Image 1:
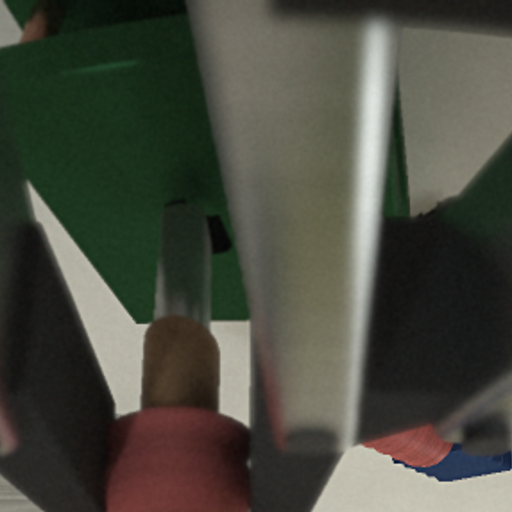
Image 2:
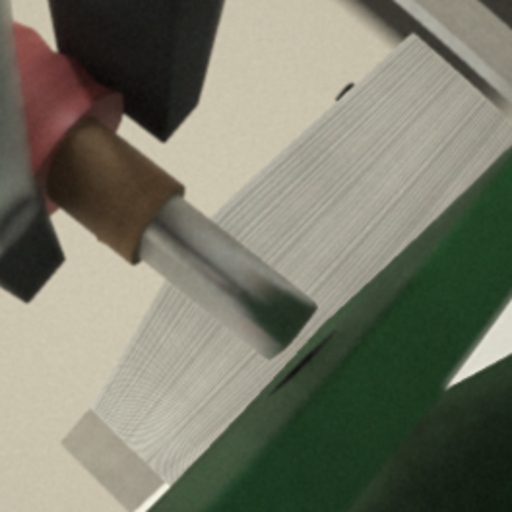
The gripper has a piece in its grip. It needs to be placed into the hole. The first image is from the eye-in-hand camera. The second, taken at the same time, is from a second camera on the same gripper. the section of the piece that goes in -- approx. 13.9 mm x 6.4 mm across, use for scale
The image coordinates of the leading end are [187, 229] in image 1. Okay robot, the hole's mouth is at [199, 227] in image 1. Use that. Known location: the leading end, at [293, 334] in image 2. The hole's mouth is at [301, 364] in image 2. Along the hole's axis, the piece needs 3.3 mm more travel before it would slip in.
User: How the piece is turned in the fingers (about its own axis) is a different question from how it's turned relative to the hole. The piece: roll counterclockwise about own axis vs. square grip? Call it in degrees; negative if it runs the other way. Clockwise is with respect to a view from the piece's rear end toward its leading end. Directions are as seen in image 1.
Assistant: 3
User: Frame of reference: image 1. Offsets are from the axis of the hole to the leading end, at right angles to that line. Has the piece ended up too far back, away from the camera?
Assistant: No
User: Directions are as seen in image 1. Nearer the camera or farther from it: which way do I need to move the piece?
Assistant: Farther from it.
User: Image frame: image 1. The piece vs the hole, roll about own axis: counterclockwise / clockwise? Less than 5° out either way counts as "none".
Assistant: Clockwise
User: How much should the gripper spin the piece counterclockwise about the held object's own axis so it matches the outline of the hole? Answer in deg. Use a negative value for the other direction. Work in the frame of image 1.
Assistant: 9
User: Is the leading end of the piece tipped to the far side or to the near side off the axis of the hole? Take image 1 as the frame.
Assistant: Far side
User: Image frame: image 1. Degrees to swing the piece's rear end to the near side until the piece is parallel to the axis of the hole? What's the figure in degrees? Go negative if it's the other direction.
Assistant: -2
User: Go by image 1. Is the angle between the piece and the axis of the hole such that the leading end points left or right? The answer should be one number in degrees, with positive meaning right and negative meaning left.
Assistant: -5
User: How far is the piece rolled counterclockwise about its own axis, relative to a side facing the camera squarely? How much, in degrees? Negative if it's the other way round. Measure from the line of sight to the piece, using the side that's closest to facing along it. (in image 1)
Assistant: 8
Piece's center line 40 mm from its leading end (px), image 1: [178, 487]
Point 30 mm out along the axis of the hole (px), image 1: [173, 405]
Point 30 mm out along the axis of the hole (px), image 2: [125, 197]
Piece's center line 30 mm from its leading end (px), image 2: [95, 178]
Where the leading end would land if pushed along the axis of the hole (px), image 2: [313, 354]
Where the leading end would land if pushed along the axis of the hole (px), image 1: [190, 212]
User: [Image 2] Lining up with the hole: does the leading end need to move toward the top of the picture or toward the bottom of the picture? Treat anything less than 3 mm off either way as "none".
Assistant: none
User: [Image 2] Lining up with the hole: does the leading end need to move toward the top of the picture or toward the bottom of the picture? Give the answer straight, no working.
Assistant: Down
